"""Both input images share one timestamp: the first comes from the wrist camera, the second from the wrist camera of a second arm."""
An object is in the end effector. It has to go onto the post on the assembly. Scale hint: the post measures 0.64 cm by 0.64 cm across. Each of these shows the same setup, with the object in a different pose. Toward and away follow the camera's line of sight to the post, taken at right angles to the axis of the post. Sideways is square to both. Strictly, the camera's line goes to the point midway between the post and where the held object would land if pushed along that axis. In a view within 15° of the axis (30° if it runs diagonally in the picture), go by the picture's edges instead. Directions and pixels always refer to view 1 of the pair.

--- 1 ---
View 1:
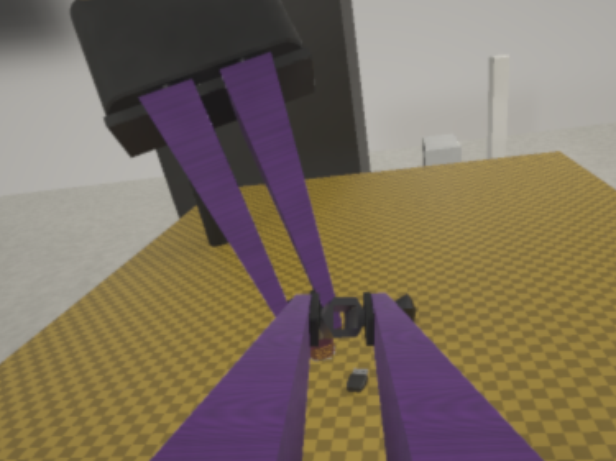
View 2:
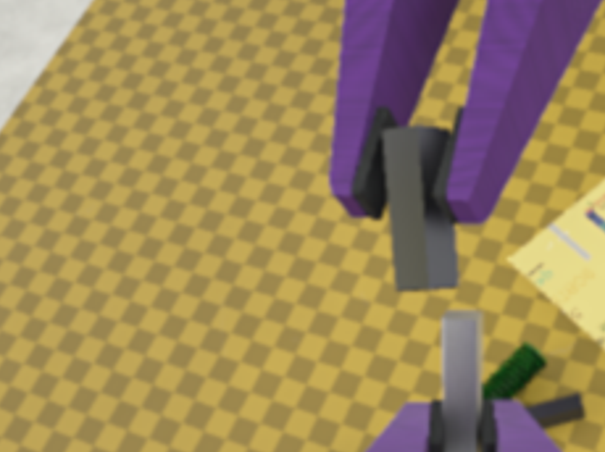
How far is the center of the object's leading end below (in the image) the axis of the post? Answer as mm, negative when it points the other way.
4
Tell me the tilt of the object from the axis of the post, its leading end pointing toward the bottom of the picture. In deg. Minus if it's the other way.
-9
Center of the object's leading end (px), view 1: [334, 321]
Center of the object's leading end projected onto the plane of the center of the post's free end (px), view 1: [334, 323]
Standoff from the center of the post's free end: 3 mm

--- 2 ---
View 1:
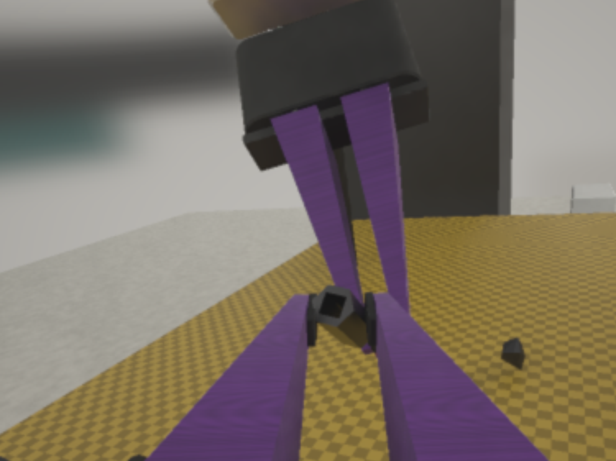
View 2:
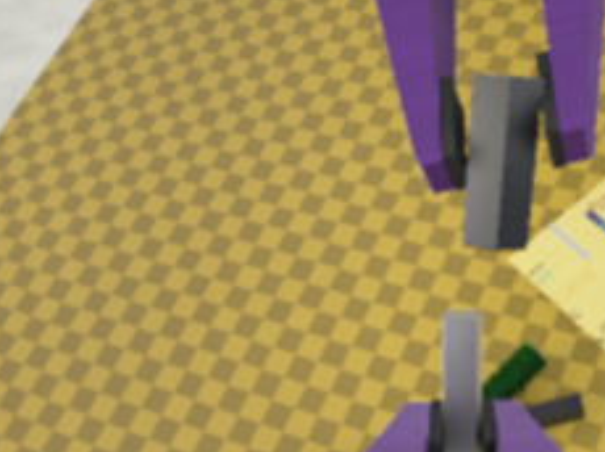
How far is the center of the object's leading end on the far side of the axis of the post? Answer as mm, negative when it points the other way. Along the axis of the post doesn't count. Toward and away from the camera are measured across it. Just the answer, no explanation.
-5
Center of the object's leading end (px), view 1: [357, 330]
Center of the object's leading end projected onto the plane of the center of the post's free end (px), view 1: [363, 339]
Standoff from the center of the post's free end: 11 mm

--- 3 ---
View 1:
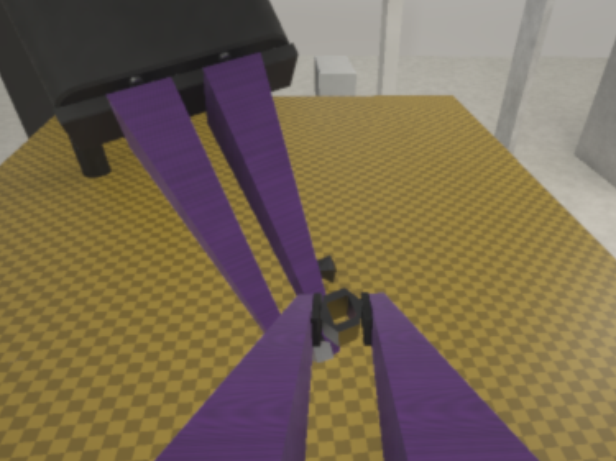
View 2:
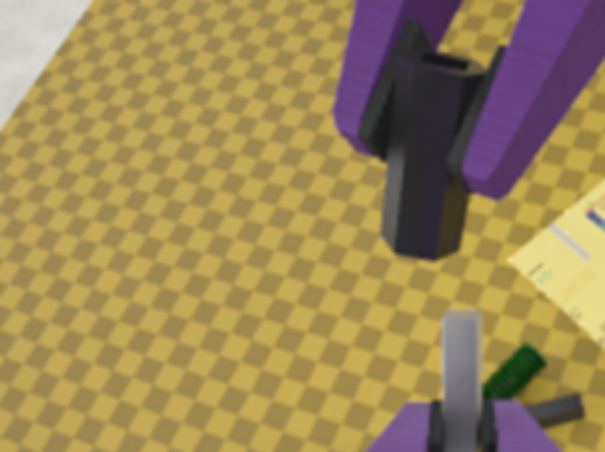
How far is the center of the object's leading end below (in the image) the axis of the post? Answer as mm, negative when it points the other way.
-9
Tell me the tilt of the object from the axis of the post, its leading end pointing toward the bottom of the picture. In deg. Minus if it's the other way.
10
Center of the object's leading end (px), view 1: [341, 327]
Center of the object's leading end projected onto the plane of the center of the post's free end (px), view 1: [332, 328]
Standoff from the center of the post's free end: 13 mm

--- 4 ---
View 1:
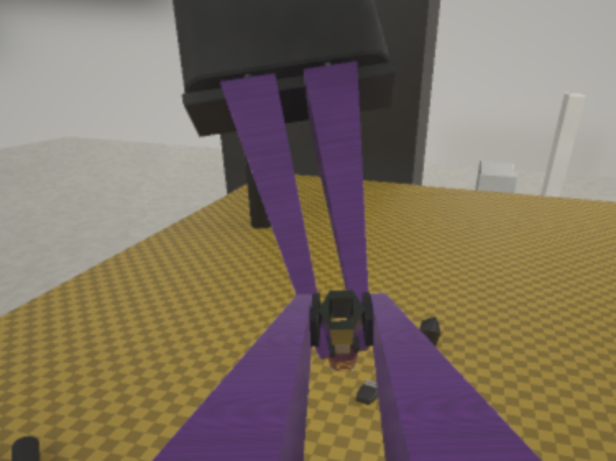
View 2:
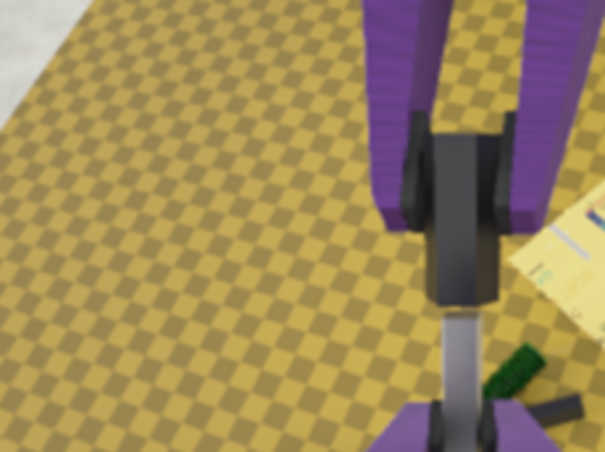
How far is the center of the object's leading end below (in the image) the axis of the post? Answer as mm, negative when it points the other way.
0
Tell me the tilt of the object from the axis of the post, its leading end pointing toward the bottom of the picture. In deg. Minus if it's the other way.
0
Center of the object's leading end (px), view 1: [341, 327]
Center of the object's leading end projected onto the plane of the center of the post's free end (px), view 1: [341, 329]
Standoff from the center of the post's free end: 3 mm

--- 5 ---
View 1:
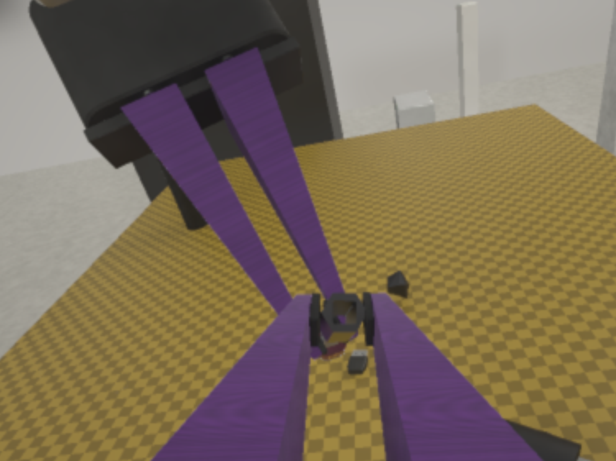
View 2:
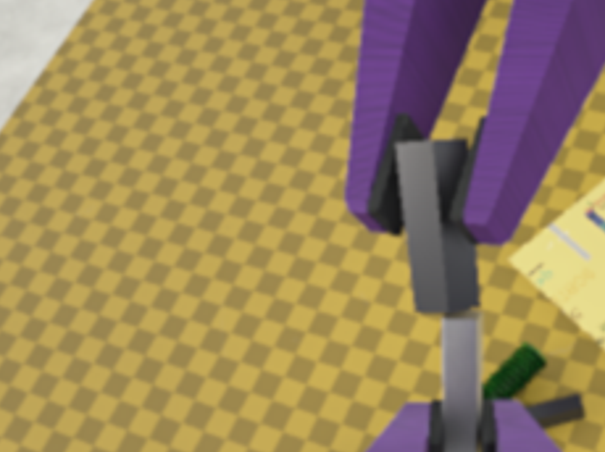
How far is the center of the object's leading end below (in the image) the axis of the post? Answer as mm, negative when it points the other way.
-1
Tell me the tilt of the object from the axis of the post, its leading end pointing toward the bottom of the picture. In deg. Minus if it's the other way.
1
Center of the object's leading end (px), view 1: [336, 325]
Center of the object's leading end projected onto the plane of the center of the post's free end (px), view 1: [336, 326]
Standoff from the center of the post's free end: 1 mm
